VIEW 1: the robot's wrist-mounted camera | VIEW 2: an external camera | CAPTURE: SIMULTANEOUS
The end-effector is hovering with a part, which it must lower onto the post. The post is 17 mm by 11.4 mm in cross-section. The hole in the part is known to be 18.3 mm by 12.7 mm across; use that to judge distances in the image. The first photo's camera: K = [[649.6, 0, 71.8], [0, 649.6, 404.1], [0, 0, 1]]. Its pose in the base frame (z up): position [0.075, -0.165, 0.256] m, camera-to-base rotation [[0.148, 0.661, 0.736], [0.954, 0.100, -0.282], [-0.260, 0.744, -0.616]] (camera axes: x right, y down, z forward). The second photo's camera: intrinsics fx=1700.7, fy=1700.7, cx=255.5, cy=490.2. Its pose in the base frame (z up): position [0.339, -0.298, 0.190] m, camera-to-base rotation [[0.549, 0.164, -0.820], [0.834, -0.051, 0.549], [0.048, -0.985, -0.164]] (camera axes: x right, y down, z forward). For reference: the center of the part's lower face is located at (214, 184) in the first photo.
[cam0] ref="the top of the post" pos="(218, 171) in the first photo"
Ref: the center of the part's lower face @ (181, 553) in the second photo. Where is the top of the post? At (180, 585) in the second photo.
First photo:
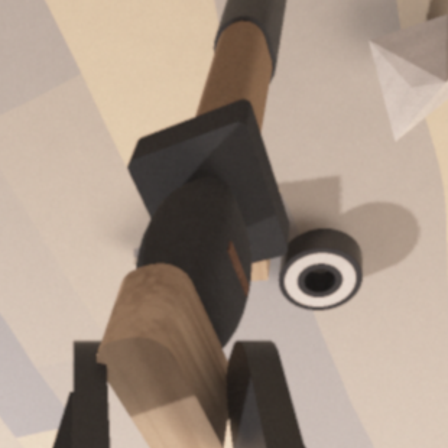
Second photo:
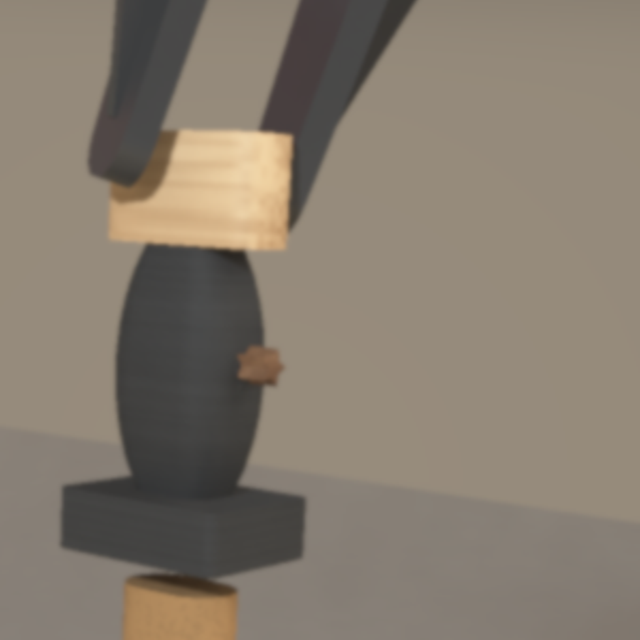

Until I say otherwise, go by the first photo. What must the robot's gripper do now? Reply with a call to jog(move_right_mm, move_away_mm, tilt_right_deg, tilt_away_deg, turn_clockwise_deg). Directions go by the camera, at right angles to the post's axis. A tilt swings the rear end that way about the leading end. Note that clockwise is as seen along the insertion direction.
jog(0.1, -0.1, 0, 0, 0)
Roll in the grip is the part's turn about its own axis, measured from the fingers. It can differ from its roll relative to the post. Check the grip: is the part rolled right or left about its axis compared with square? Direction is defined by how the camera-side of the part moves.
left
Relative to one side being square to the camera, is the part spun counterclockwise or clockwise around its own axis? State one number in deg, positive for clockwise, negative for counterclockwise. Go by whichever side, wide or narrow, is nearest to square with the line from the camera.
-31
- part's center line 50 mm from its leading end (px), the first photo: (171, 372)
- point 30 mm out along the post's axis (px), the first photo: (196, 266)
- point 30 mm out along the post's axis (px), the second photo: (190, 369)
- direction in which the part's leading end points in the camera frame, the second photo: [-0.05, 0.99, 0.16]
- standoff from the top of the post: 4.6 mm
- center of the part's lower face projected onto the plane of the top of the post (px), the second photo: (180, 585)
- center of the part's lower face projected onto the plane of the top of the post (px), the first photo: (217, 171)
